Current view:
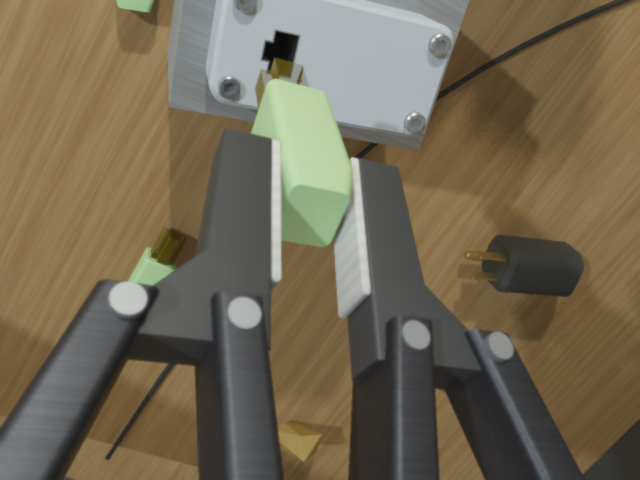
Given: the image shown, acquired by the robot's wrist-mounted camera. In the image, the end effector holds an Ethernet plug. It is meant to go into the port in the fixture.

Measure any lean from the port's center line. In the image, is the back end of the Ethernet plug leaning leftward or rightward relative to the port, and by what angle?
Leftward, 4°
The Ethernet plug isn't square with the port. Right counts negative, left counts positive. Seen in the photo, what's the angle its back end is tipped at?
4°
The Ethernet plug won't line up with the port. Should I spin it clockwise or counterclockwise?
Spin it 3° counterclockwise.
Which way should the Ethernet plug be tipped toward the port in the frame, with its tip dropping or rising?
dropping
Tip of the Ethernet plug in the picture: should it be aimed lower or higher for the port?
lower
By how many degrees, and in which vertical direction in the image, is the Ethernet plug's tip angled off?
11° up
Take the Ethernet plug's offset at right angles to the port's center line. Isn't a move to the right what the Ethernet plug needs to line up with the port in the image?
Yes
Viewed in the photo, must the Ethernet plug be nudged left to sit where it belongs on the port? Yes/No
No
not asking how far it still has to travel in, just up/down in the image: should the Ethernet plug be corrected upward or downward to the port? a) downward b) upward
a
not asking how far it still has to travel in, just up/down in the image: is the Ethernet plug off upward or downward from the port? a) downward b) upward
b
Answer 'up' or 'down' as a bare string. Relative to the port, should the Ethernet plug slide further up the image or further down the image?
down
